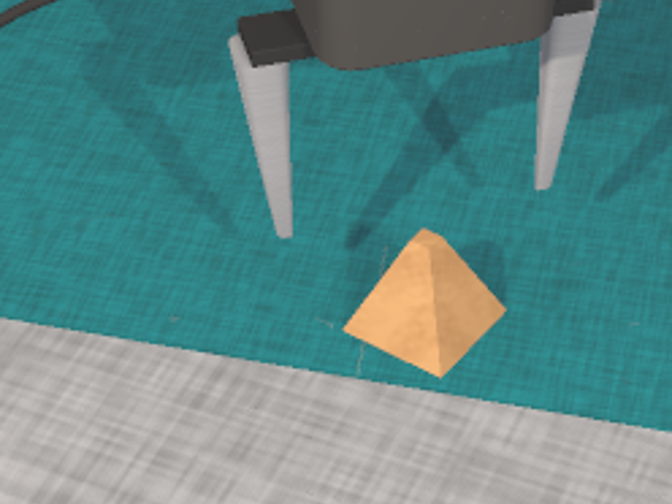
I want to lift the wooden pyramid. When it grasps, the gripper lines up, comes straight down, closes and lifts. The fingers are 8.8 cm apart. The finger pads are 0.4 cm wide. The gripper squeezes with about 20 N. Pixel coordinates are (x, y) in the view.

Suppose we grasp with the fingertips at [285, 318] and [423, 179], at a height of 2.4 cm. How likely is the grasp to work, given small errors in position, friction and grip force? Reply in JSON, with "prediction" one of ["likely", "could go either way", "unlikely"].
{"prediction": "unlikely"}
